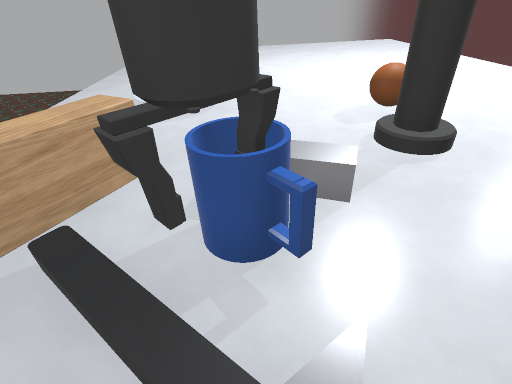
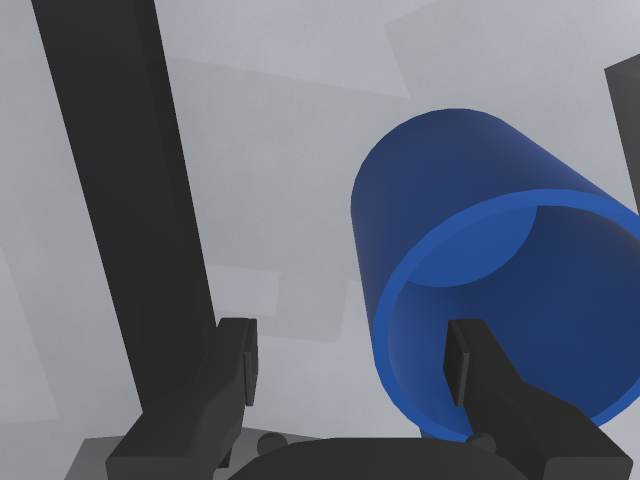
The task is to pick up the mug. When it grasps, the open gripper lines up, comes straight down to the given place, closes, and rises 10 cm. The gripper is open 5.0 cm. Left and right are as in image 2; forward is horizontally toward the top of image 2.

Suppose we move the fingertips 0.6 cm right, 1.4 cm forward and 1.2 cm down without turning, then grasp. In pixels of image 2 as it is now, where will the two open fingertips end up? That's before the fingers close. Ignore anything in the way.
[280, 275] and [460, 276]

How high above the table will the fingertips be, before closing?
4.9 cm

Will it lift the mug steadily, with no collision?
Yes
